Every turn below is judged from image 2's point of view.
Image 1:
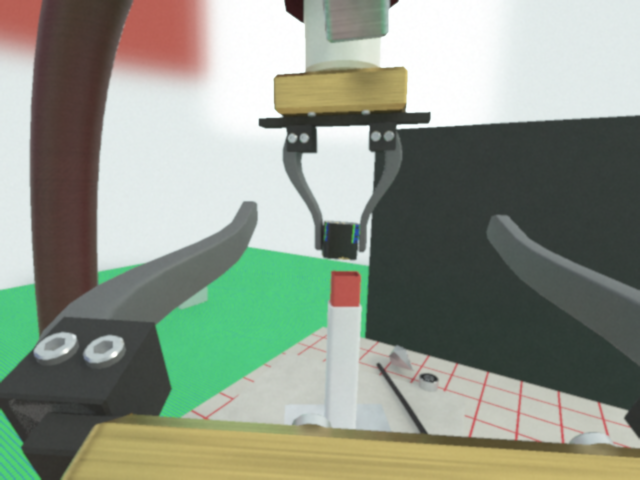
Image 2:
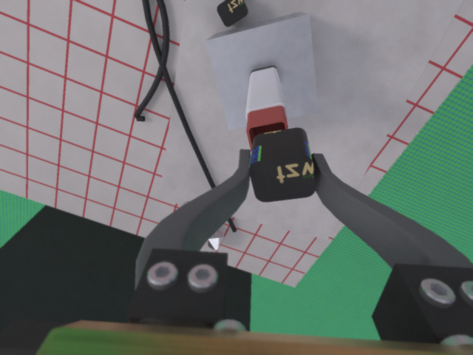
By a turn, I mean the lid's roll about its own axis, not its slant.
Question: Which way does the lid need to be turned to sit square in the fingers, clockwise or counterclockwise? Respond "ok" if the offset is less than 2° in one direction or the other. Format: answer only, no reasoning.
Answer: Clockwise

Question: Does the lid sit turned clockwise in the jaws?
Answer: No
